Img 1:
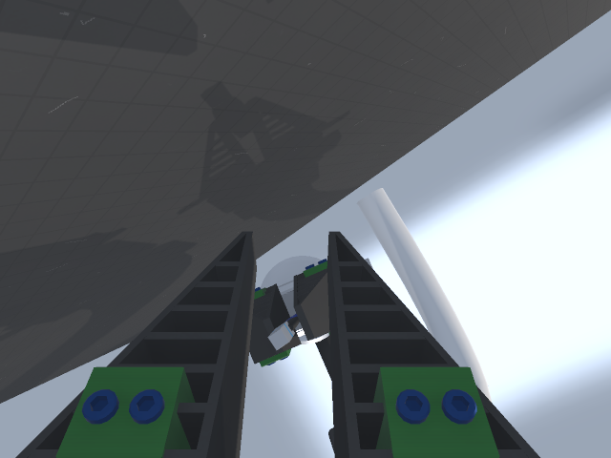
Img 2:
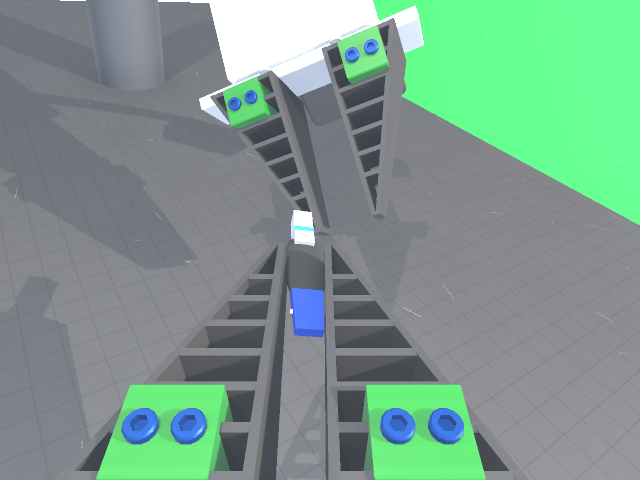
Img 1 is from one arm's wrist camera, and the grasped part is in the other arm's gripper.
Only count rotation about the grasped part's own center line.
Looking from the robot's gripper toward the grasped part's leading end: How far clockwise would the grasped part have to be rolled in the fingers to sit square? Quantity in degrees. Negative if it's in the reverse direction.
-12
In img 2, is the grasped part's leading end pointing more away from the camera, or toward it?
away
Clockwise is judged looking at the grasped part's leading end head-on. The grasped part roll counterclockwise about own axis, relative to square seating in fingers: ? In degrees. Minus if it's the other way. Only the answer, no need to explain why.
+12
